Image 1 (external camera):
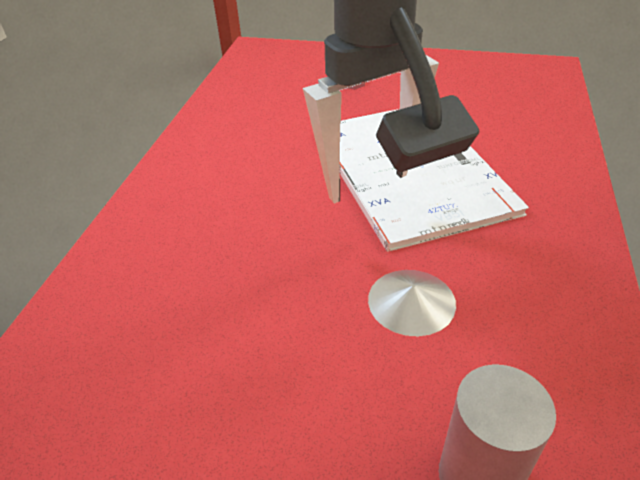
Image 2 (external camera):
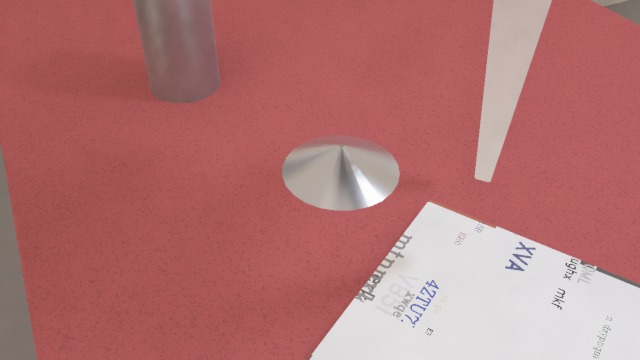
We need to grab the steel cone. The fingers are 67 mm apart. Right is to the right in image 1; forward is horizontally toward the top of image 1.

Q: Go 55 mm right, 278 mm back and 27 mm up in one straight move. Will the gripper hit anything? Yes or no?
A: Yes
